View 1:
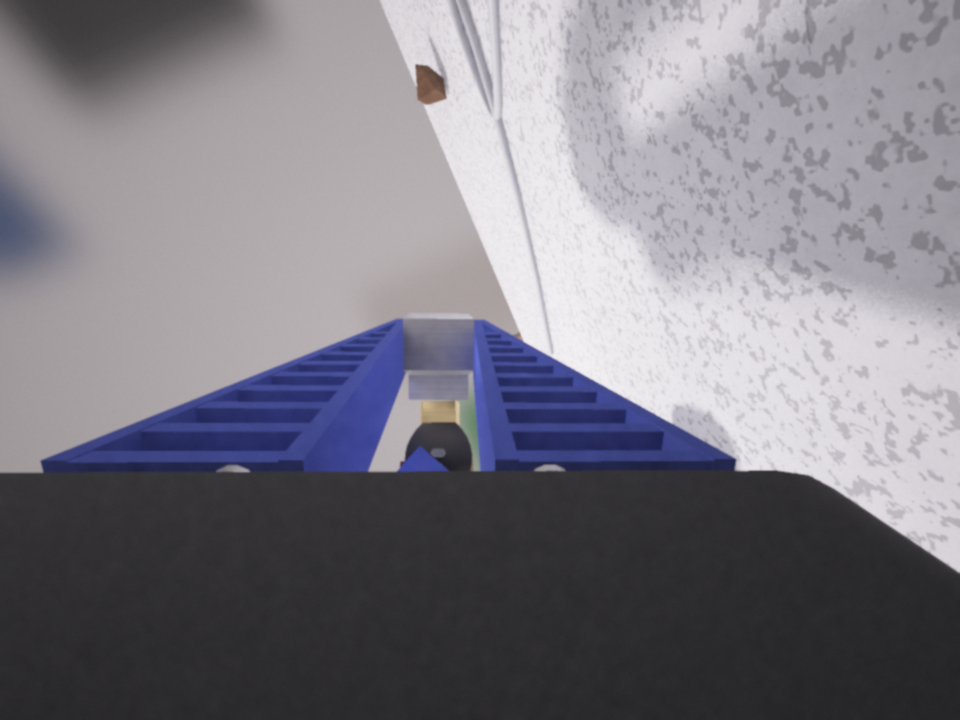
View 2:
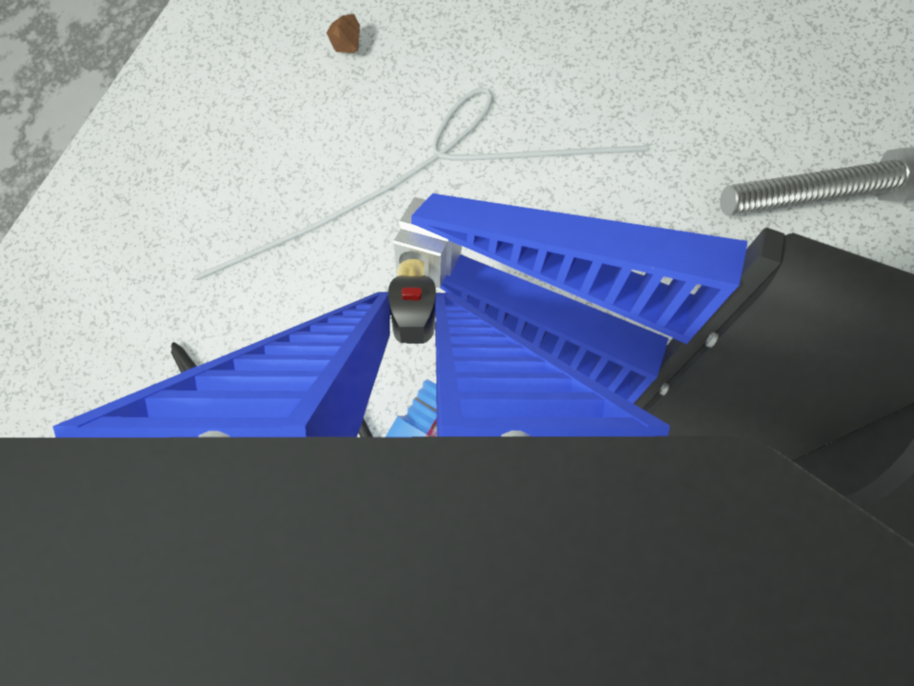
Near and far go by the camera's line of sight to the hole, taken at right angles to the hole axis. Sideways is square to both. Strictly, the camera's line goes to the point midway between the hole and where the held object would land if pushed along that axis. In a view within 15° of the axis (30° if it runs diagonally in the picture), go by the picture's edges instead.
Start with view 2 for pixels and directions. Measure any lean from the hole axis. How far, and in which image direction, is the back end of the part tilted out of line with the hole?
19° to the right
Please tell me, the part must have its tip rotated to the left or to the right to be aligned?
To the right.
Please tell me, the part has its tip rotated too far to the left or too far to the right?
Too far to the left.
